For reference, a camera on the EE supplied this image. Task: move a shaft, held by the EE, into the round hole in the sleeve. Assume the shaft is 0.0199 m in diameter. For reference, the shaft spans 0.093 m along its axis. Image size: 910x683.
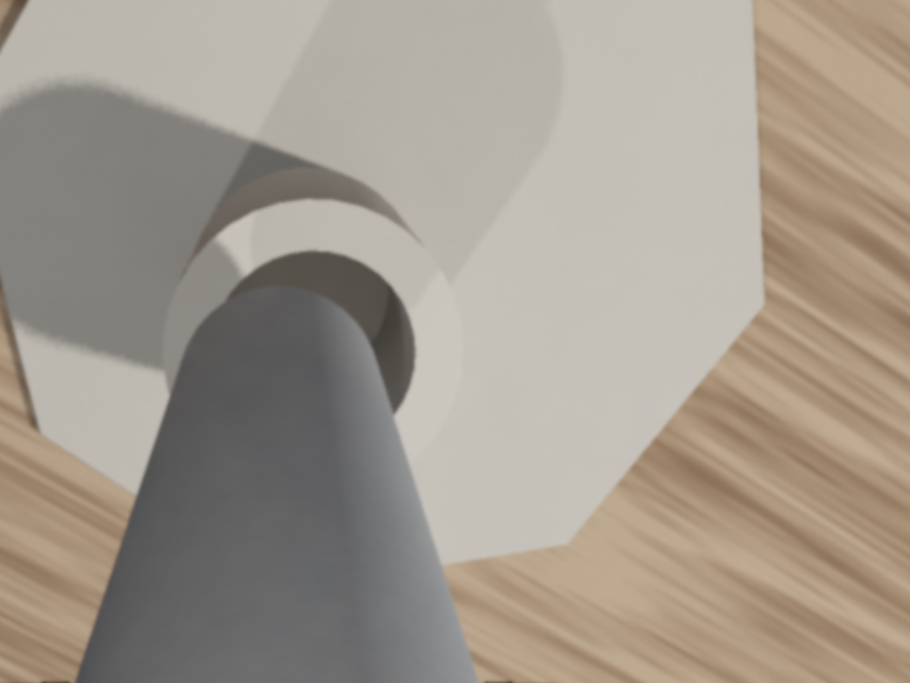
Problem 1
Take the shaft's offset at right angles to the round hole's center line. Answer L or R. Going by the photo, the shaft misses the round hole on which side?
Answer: L

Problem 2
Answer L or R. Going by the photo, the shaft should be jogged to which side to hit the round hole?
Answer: R
